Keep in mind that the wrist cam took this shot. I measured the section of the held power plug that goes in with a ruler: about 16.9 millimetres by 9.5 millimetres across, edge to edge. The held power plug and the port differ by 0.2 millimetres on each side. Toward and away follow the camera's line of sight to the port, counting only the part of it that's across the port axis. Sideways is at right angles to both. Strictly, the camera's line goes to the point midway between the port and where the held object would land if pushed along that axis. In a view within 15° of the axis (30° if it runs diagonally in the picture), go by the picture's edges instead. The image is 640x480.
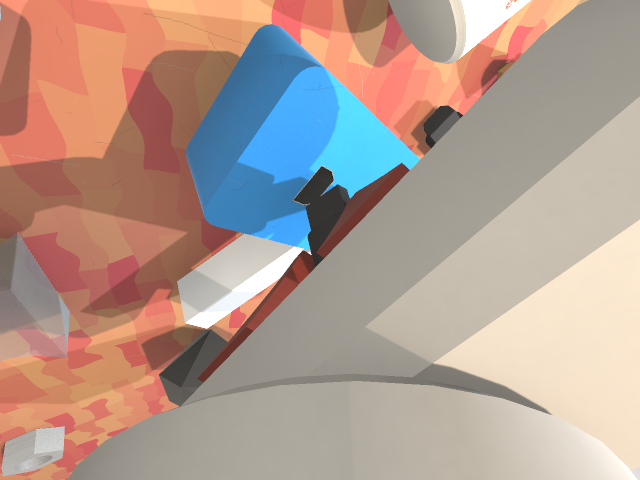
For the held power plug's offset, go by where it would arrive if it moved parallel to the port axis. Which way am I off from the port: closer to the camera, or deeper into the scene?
Deeper into the scene.
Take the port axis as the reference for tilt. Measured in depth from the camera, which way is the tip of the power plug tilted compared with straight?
Toward the camera
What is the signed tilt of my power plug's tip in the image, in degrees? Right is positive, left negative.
15°
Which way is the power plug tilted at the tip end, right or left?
Right
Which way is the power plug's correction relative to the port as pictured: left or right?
Left
